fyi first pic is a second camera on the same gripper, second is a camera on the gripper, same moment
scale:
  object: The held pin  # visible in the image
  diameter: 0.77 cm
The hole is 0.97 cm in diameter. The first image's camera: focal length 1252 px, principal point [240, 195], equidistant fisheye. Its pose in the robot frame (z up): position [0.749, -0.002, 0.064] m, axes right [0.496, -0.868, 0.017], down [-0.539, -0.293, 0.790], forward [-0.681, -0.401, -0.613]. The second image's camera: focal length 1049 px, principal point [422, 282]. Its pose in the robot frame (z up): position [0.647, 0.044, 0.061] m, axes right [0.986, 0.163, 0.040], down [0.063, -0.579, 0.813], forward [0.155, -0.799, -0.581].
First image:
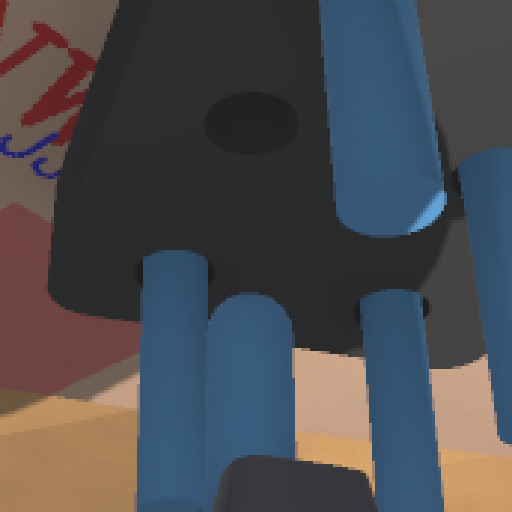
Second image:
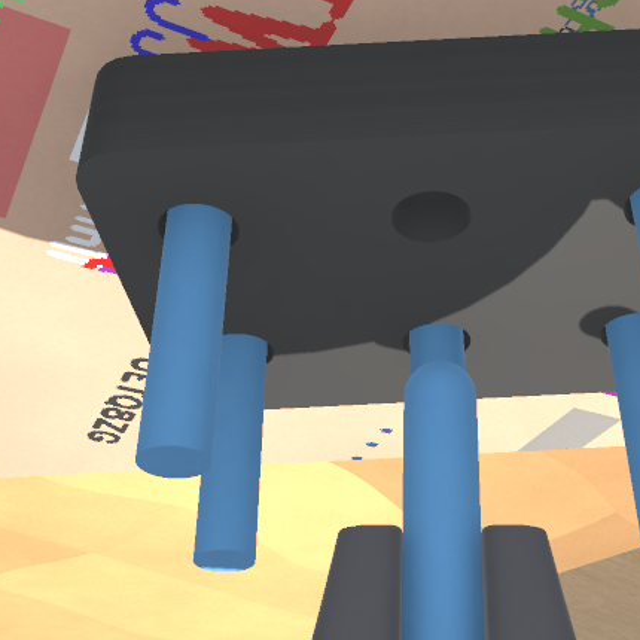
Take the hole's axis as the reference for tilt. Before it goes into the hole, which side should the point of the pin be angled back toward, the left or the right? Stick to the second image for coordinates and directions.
It should be angled back toward the left.

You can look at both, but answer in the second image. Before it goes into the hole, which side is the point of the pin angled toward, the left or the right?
It's angled toward the right.

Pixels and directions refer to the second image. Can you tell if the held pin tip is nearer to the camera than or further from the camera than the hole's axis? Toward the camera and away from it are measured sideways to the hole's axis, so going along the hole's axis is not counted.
Nearer

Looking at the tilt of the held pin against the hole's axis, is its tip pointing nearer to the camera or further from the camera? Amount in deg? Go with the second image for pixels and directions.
0°
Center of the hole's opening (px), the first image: [251, 124]
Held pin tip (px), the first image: [249, 299]
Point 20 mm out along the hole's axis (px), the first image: [256, 289]
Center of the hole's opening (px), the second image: [431, 217]
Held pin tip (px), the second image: [439, 366]
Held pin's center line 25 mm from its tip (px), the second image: [442, 594]
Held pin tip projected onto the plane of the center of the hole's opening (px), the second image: [431, 213]
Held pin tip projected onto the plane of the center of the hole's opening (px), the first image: [245, 123]
